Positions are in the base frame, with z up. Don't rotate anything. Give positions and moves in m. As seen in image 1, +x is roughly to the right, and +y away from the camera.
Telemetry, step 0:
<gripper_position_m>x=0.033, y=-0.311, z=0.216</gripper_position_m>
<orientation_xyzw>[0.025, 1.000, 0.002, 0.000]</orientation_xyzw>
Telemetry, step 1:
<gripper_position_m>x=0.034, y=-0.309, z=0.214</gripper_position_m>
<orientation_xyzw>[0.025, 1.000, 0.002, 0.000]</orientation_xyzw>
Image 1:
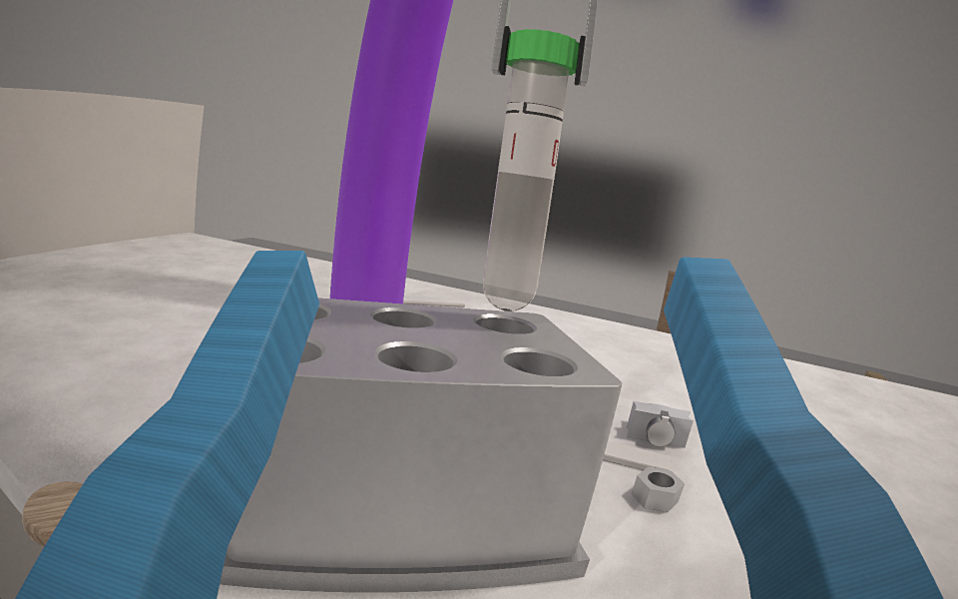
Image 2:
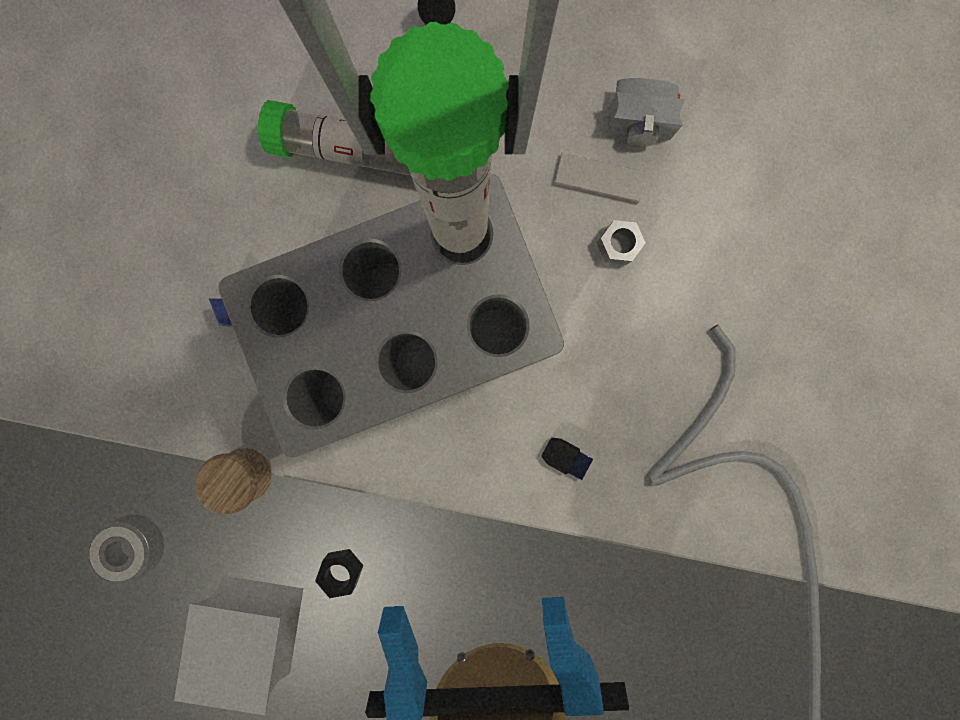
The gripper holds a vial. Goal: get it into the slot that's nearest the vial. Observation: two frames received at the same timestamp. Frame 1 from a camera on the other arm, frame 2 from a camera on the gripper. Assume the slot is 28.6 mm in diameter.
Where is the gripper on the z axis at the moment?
0.214 m
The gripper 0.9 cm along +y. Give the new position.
x=0.034, y=-0.300, z=0.214
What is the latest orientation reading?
[0.025, 1.000, 0.002, 0.000]
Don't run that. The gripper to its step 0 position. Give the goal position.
x=0.033, y=-0.311, z=0.216
